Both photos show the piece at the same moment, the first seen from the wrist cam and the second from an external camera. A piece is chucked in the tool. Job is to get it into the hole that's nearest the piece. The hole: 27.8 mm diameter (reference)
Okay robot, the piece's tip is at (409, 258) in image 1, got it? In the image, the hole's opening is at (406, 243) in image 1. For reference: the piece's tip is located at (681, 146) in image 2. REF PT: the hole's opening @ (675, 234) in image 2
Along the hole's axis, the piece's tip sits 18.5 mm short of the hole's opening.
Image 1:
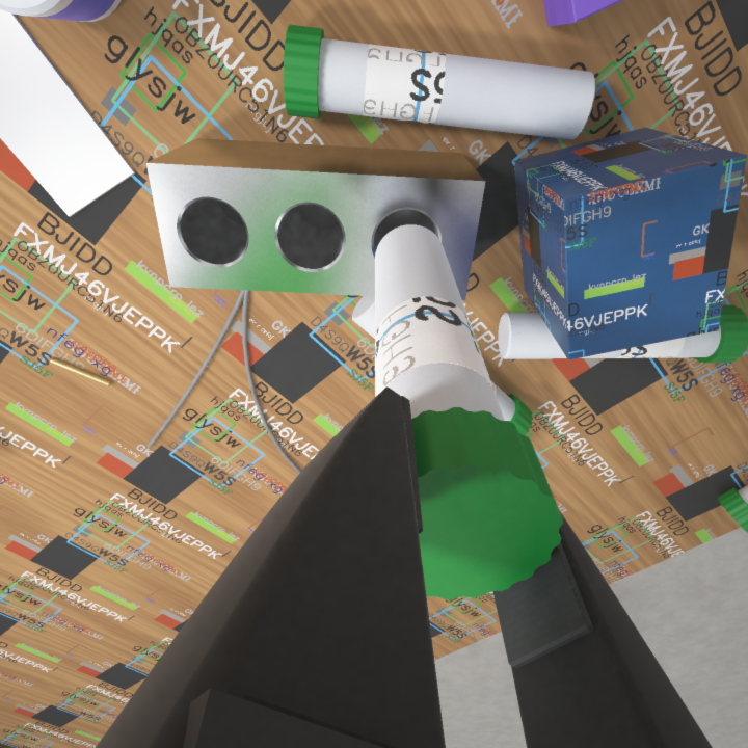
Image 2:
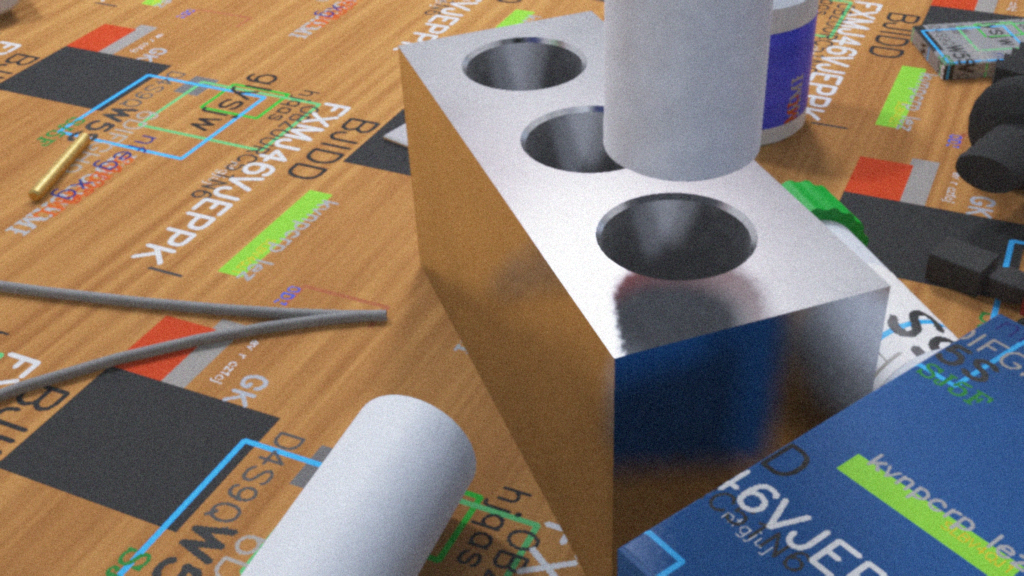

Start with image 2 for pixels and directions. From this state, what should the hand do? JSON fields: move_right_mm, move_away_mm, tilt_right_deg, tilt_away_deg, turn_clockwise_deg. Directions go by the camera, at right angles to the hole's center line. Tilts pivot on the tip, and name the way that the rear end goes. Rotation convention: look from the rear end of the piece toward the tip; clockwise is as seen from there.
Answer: {"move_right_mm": -0.2, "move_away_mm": 0.2, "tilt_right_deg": 0, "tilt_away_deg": 0, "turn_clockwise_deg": 0}
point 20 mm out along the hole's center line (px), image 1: (409, 260)
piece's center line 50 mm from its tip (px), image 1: (419, 316)
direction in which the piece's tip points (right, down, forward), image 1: [0.00, -0.55, 0.83]
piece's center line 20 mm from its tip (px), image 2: (686, 40)
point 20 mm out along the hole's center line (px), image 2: (680, 138)
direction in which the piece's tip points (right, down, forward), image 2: [0.04, 0.81, 0.58]
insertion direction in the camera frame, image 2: [0.04, 0.81, 0.58]
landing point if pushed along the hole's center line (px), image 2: (676, 234)
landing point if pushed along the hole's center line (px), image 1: (407, 243)
